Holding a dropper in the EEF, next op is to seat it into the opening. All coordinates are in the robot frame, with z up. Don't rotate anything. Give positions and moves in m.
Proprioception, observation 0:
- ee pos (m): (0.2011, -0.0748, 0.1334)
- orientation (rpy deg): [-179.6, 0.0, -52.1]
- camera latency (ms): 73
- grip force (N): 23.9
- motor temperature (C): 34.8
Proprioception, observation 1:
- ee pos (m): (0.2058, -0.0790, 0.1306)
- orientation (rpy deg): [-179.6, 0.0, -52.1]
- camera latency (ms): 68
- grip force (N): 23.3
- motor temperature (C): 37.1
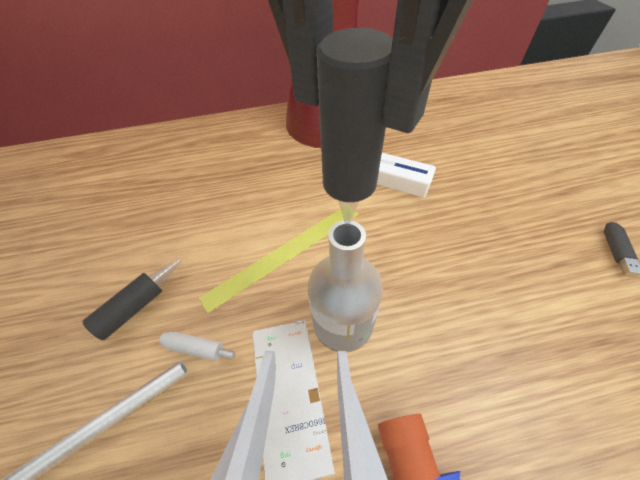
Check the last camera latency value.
68 ms
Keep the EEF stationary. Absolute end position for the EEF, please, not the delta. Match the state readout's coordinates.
(0.2058, -0.0790, 0.1306)
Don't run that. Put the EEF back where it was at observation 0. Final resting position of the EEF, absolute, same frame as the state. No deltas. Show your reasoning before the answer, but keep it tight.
Now at (0.2058, -0.0790, 0.1306)
Move by (-0.0047, 0.0042, 0.0028)
x: 0.2058 - 0.0047 = 0.2011
y: -0.0790 + 0.0042 = -0.0748
z: 0.1306 + 0.0028 = 0.1334
Final answer: (0.2011, -0.0748, 0.1334)
